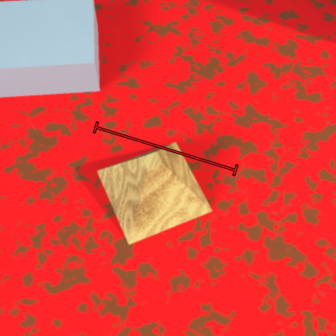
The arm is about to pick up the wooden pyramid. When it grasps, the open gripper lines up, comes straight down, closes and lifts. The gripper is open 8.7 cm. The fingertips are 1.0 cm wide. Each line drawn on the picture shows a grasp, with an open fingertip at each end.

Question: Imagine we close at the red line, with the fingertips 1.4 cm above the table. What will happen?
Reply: It slips out of the fingers as they lift.
